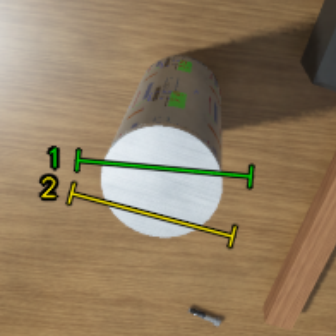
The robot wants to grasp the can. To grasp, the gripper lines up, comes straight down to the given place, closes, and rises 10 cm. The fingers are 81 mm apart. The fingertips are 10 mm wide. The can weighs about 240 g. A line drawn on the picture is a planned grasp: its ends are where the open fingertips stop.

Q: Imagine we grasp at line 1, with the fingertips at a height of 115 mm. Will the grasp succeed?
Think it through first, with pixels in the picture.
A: Open fingertips: [77, 160] and [250, 176]
Way in: clear.
The fingers overlap it by 19 mm from their tips.
Width at the pads: 52 mm
Once gripped, the pads press on it head-on.
Weight: about 240 g
Center of mass: [172, 133], 1 mm horizontally from the middle of where it's gripped
The pads can hold that.
Answer: Yes.
